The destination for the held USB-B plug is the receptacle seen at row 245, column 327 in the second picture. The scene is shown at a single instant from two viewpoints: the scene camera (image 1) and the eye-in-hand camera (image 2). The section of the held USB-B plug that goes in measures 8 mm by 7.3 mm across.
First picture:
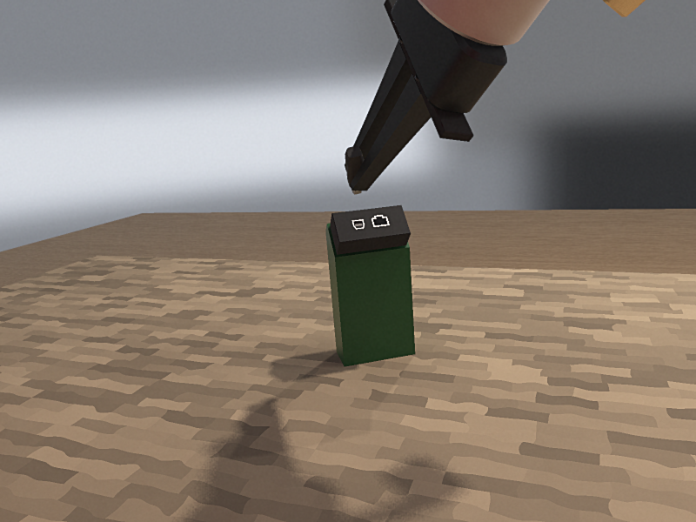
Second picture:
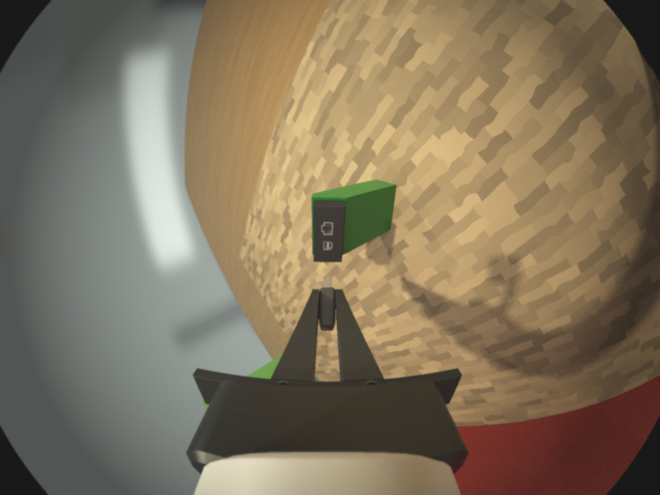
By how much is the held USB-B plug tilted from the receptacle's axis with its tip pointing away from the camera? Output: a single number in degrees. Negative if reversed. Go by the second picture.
-10

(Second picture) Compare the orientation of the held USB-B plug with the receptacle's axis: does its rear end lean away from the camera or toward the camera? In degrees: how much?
Away, 10°

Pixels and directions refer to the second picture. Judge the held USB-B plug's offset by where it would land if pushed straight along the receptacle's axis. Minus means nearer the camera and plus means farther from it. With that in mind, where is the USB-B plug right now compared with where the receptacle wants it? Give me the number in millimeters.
+8.0 mm

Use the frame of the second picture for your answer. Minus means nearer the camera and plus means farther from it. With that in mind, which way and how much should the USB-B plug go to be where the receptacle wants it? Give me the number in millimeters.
-8.0 mm

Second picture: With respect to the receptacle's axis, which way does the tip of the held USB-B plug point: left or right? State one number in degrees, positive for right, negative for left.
1

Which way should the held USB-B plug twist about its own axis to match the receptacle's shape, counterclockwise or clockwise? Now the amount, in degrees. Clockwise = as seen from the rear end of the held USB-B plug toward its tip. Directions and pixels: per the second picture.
Can't tell exactly from this view: probably between 22° clockwise and 9° counterclockwise. A closer look or another angle would help.

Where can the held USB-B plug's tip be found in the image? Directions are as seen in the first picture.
(356, 190)

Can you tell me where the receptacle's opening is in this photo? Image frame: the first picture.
(358, 224)

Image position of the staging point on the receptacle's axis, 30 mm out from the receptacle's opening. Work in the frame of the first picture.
(363, 204)

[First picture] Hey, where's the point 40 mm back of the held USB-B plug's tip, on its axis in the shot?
(354, 158)

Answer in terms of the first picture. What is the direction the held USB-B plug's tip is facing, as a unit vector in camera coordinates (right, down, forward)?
[0.06, 0.50, 0.87]

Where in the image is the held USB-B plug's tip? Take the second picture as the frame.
(327, 281)

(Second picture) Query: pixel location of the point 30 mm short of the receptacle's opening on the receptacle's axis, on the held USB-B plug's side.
(327, 261)

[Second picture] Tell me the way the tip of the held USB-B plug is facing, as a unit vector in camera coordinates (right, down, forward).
[0.01, -0.64, 0.77]

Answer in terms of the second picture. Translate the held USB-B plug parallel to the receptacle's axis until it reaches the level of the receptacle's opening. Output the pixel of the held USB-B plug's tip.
(327, 252)

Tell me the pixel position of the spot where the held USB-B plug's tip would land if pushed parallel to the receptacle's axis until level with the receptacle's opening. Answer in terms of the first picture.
(349, 225)
